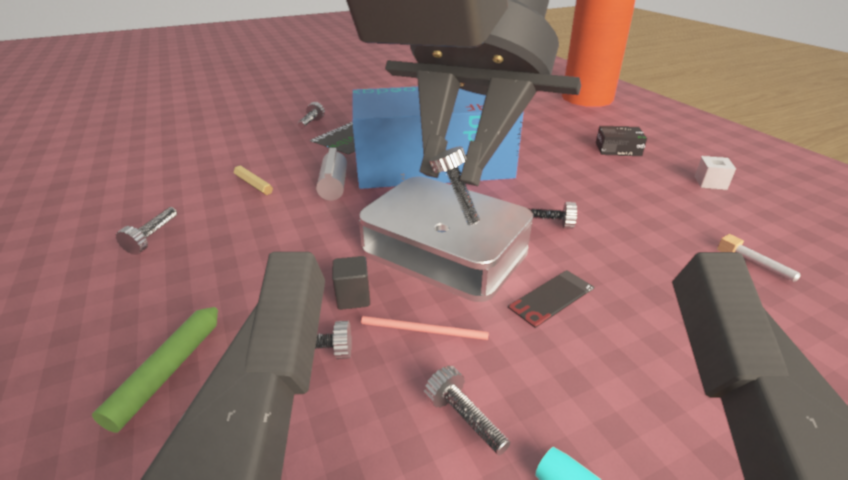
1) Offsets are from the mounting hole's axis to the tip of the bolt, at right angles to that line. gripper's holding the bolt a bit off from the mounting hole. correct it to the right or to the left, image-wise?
to the left
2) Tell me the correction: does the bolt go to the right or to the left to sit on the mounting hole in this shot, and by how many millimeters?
To the left, 18.8 millimeters
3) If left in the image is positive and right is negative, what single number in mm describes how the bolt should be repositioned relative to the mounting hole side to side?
+18.8 mm
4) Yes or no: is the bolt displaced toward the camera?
Yes
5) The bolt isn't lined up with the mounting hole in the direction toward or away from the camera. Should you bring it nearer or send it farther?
Farther
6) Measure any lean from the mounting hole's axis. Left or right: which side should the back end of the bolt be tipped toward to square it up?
Right
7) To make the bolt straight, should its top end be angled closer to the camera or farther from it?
It should be angled closer to the camera.
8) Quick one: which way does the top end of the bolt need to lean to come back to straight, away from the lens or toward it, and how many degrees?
Toward the lens, 13°
